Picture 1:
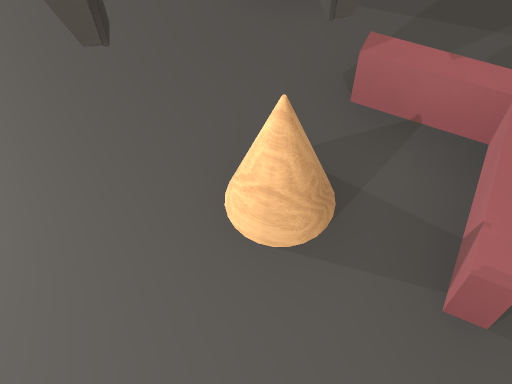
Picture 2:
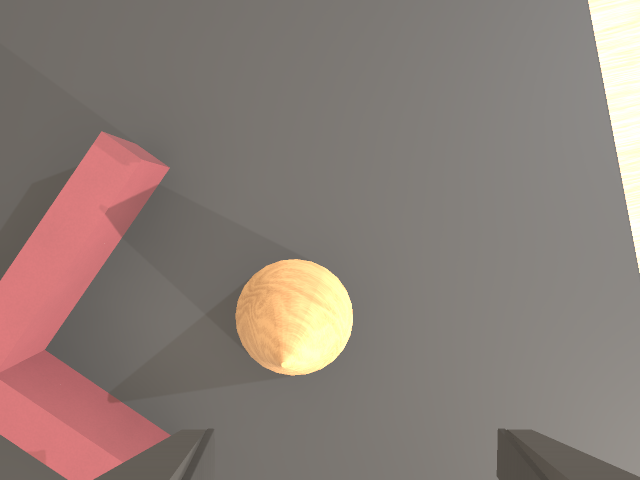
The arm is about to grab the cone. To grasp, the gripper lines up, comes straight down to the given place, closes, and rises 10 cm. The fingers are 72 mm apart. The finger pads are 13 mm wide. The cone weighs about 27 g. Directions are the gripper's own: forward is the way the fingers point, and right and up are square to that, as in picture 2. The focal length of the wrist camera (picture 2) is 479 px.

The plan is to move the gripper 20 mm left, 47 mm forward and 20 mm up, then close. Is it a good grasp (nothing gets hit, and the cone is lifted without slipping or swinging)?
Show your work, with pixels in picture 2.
Open fingertips: [185, 329] and [391, 329]
Their height above the table: 39 mm
Way in: clear.
The fingers overlap it by 24 mm from their tips.
Width at the pads: 19 mm
Once gripped, the pads press on it about 20° from head-on.
Weight: about 27 g
Center of mass: [292, 326], 3 mm horizontally from the middle of where it's gripped
The pads can hold that.
Answer: Yes.

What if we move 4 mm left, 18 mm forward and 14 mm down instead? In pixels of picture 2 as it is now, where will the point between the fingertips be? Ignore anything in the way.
[337, 466]

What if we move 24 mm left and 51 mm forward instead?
[277, 380]

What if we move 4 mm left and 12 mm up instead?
[339, 405]

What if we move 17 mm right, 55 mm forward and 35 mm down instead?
[389, 468]

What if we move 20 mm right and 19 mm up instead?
[436, 380]

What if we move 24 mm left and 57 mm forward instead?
[279, 375]
